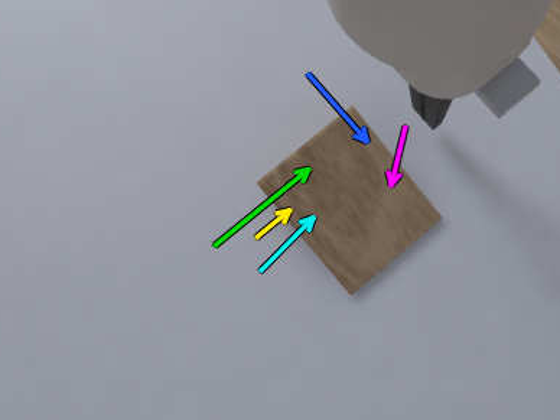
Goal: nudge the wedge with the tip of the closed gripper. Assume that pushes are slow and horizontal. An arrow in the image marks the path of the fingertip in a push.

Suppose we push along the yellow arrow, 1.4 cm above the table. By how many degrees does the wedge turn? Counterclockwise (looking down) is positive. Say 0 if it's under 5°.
0
